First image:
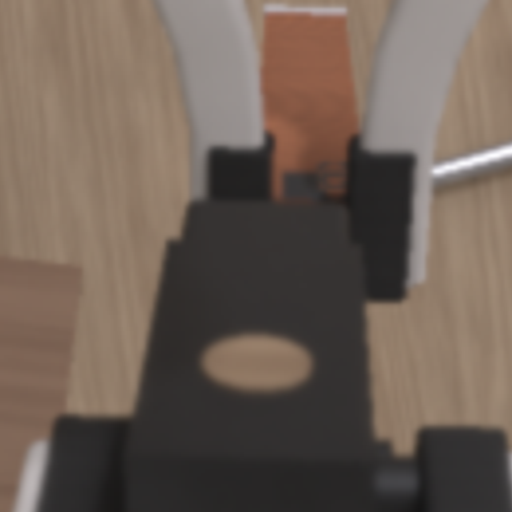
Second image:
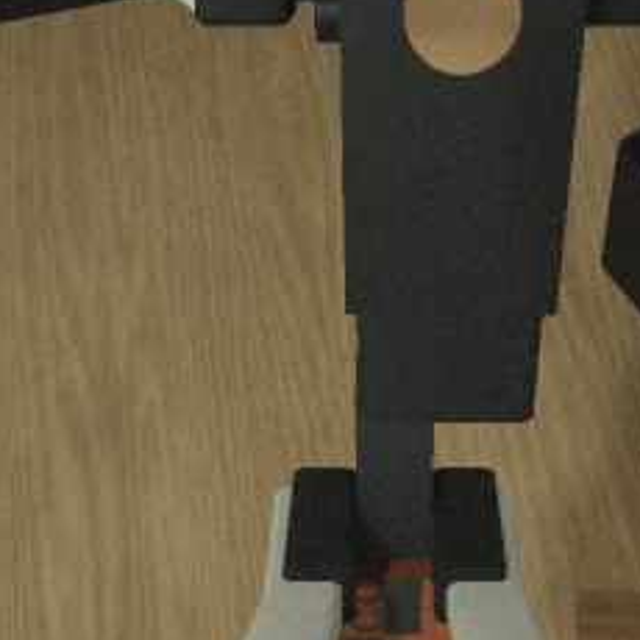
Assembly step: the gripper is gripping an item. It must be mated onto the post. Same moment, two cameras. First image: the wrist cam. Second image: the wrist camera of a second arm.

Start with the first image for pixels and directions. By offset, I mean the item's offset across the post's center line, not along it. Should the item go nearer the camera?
No
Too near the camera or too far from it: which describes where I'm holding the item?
Too near the camera.
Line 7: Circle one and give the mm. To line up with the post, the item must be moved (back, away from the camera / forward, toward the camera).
Back, away from the camera, 7.6 mm
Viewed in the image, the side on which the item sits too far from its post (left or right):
Left
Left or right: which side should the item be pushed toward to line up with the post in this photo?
right
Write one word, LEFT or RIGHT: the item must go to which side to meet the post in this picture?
RIGHT
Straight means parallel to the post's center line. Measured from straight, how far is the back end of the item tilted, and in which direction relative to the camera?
2.8°, away from the camera
